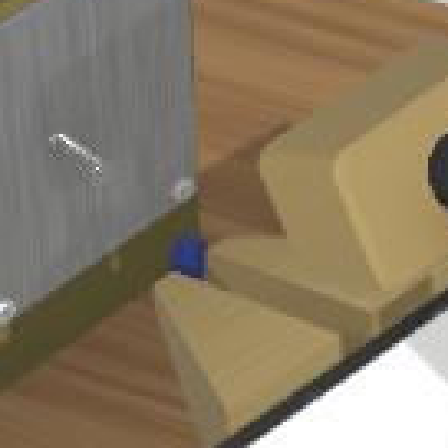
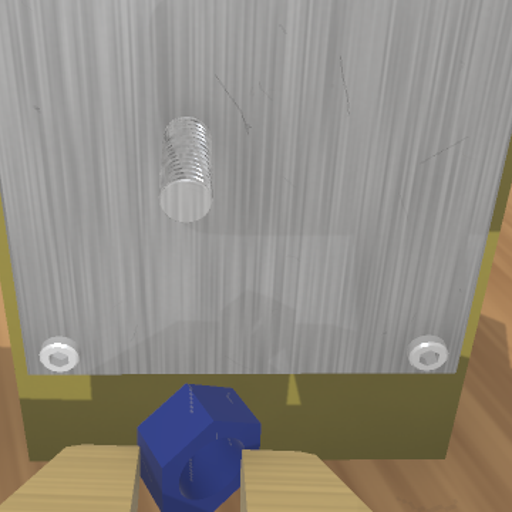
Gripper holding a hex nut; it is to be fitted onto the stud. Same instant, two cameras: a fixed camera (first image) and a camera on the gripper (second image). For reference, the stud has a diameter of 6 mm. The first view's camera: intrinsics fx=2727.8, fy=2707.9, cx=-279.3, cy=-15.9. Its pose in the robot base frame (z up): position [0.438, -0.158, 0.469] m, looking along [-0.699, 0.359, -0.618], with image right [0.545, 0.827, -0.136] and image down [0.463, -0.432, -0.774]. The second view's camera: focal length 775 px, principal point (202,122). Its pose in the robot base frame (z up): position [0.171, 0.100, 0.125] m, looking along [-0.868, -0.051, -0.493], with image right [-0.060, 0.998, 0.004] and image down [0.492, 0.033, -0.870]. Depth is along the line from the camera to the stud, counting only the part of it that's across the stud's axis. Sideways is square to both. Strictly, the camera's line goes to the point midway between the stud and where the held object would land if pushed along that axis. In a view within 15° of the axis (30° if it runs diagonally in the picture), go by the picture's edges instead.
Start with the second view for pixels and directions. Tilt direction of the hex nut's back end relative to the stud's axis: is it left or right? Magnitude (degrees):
right, 29°
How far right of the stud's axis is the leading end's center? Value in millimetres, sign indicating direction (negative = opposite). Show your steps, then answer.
Leading end at (184,427), stud at (185,202)
Gap along the axis ≈ 21.2 mm
Pushed straight on, it lands at (186,272)
Its miss has a component of 1.9 px right
Scale that way ≈ 8.98 px/mm
Offset = 1.9 / 8.98 = 0.2 mm
=> 0.2
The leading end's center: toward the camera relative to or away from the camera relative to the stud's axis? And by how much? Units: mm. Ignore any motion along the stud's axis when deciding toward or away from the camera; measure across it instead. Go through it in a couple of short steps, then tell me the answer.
The second view: leading end at (184,427), stud at (185,202)
The first view: leading end at (176,259), stud at (102,175)
Let g be the gap along the axis, d the offset away from the second view's camera, and s the offset to the right in the second view
s ≈ 0.2 mm
In the second view it looks 20.4 mm out along the axis: 0.58 g + 0.82 d = 20.4
In the first view it looks 22.2 mm out along the axis: 0.83 g + 0.45 d + 0.32 s = 22.2
Solving: g = 21.4 mm, d = 9.8 mm
=> away, 9.8 mm
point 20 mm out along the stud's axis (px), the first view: (170,222)
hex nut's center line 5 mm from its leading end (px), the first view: (200,263)
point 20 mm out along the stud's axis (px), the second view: (183,337)
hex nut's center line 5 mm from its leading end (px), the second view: (212,468)
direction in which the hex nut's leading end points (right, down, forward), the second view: [-0.49, -0.38, 0.79]
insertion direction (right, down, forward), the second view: [-0.01, -0.49, 0.87]
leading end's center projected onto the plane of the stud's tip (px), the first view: (104,209)
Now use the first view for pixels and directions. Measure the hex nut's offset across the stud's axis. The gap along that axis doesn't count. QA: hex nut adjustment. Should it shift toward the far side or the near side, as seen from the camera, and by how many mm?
Near side, 8.1 mm
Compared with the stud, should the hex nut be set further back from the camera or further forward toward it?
Further forward
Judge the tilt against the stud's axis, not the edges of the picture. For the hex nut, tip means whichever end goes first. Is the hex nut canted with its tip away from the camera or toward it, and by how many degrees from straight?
Tip toward the camera, 14°
